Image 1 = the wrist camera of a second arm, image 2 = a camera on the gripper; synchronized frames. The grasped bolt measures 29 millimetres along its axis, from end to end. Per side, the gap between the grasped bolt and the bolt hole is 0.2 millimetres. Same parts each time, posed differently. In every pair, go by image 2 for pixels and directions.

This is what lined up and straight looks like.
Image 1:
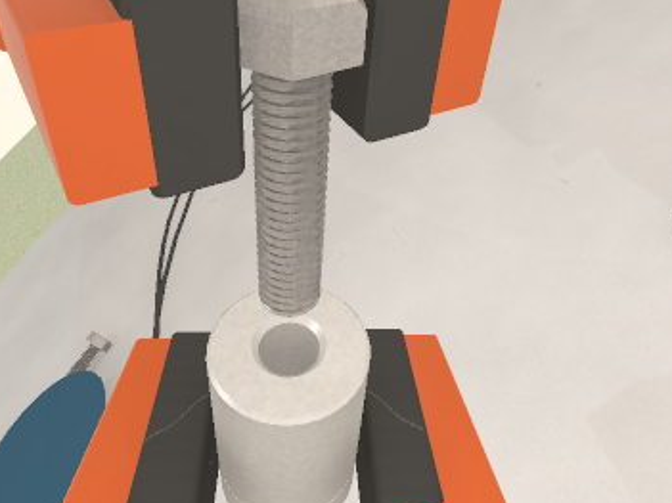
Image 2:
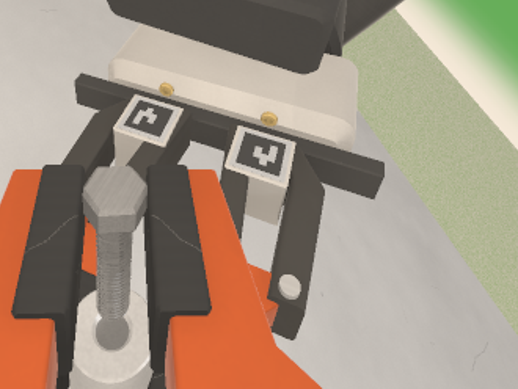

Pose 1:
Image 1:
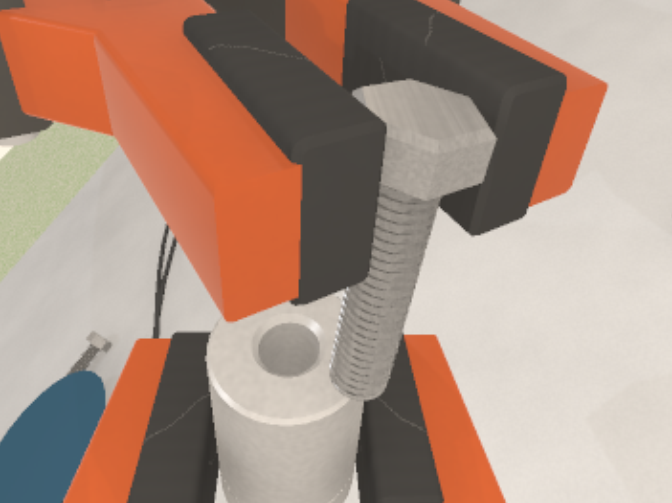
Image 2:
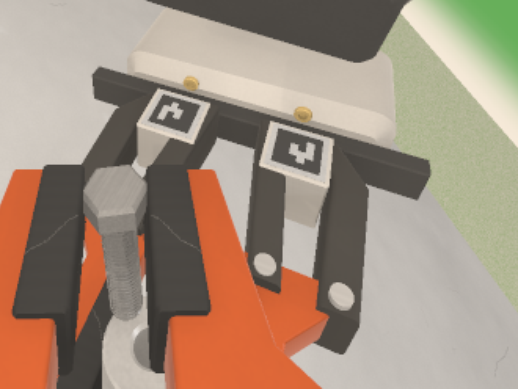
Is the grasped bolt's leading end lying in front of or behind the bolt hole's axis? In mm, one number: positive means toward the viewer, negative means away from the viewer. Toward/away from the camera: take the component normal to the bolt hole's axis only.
-6.1
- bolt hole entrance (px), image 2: (152, 345)
